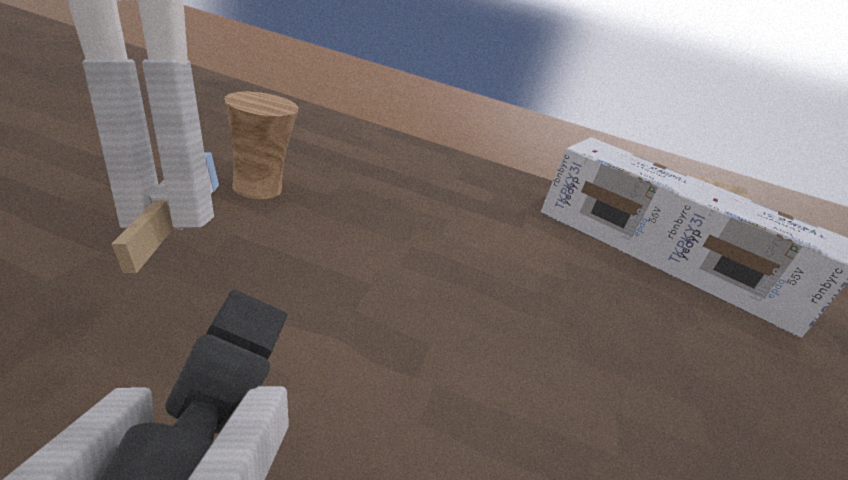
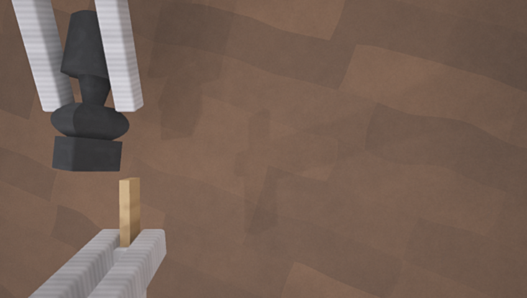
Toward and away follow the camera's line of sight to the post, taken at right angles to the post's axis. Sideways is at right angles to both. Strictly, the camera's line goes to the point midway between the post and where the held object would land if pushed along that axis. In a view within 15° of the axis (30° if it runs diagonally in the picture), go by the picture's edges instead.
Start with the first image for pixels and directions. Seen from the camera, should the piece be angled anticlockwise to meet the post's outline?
Yes
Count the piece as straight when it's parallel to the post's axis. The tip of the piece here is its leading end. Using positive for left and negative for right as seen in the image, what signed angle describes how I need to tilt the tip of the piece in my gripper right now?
2.0°
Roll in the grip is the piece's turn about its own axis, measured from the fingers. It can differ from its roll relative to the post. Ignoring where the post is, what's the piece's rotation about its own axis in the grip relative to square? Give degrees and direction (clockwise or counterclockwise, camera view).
30.9° clockwise
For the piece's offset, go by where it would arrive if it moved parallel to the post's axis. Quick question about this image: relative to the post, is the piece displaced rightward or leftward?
It's displaced rightward.
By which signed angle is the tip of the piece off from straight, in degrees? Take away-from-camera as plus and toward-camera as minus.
-5.0°
